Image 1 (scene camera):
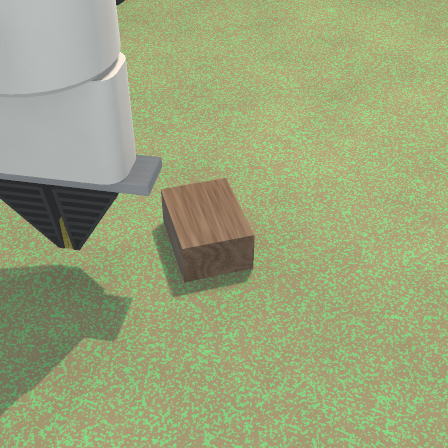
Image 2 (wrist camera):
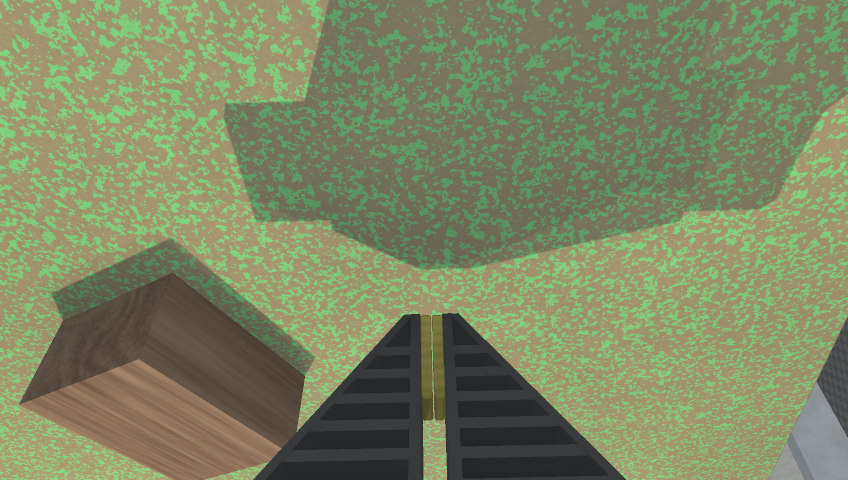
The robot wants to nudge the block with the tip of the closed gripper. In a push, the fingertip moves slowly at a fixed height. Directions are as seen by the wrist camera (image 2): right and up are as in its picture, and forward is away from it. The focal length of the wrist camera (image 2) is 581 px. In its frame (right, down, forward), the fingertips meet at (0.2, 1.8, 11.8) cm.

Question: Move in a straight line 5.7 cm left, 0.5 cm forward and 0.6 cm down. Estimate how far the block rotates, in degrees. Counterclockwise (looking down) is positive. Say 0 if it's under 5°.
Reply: 31

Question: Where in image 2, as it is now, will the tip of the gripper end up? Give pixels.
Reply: (161, 352)

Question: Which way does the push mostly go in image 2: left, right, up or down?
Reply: left
